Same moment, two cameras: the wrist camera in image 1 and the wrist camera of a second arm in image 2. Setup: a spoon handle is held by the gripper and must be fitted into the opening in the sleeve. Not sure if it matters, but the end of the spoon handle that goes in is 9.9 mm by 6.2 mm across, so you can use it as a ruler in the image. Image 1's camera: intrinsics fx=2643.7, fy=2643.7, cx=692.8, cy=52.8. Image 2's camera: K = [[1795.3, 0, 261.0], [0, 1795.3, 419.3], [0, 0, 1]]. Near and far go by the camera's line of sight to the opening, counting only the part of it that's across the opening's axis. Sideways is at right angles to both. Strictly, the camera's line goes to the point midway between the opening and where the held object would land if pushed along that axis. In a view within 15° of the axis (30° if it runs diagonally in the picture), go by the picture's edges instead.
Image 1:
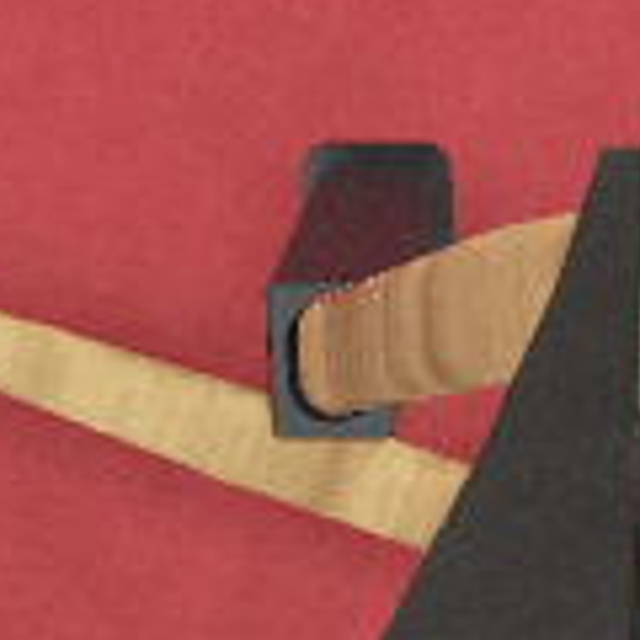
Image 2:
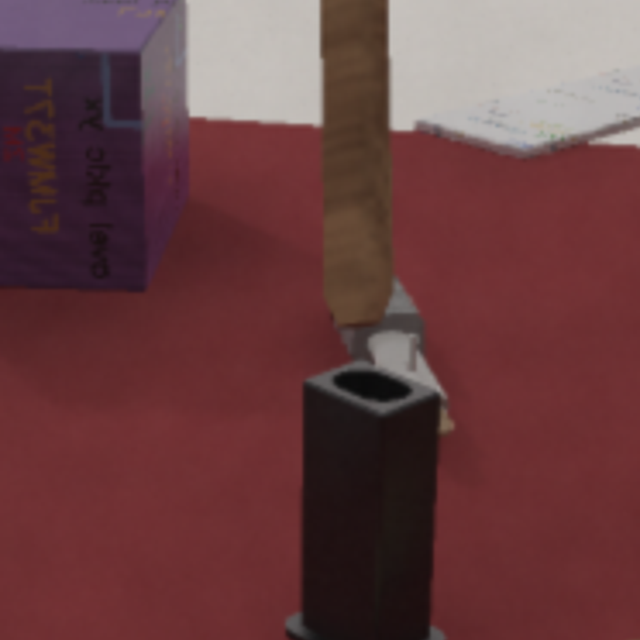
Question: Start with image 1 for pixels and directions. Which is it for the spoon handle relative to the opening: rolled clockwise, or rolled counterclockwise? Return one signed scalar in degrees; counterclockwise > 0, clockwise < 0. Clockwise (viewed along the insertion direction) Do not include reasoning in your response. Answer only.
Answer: -0.3

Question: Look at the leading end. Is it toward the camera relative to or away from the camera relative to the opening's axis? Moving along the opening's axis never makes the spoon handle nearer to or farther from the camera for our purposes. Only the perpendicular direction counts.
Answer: toward

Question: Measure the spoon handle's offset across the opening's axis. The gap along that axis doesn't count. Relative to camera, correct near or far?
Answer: Far

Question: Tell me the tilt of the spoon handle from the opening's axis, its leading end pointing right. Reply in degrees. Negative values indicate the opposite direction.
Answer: -9.7

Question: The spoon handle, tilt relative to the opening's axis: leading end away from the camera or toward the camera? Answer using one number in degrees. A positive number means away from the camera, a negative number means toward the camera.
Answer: 29.0

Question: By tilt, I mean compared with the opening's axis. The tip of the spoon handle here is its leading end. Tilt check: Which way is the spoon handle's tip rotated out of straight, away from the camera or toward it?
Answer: The tip is rotated 29.0° away from the camera.
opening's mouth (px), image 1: [330, 362]
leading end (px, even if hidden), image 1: [326, 356]
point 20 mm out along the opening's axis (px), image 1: [296, 451]
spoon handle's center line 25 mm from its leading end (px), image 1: [392, 338]
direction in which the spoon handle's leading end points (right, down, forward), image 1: [-0.33, 0.16, 0.93]
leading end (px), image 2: [359, 325]
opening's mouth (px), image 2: [371, 385]
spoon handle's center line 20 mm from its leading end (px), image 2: [356, 170]
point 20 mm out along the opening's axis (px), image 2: [375, 235]
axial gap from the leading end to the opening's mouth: 7.0 mm
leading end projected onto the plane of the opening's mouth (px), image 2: [358, 376]
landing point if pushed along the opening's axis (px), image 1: [337, 328]
